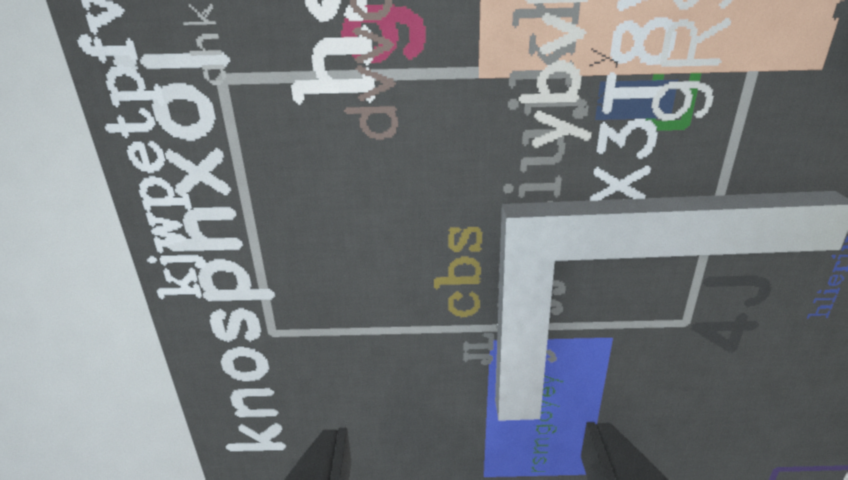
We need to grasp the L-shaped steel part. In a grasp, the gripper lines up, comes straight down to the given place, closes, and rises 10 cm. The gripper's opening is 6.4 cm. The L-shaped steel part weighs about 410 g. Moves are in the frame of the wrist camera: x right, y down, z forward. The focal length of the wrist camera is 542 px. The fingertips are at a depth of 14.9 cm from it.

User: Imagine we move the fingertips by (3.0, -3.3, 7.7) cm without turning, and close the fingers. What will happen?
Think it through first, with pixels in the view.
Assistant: Open fingertips: (447, 295) and (601, 292)
Their height above the table: 0.8 cm
Way in: clear.
The fingers overlap it by 0.5 cm from their tips.
Width at the pads: 1.9 cm
Once gripped, the pads press on it head-on.
Weight: about 410 g
Center of mass: (606, 274), 3.4 cm horizontally from the middle of where it's gripped
The pads can hold that.
Answer: It's held firmly, and lifts cleanly.
